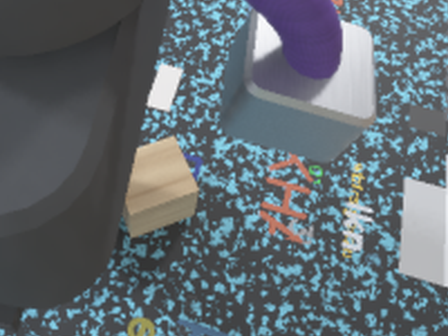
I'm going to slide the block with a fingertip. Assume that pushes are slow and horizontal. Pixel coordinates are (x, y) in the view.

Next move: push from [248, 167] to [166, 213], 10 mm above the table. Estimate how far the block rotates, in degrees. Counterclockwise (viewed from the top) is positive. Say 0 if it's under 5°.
-38
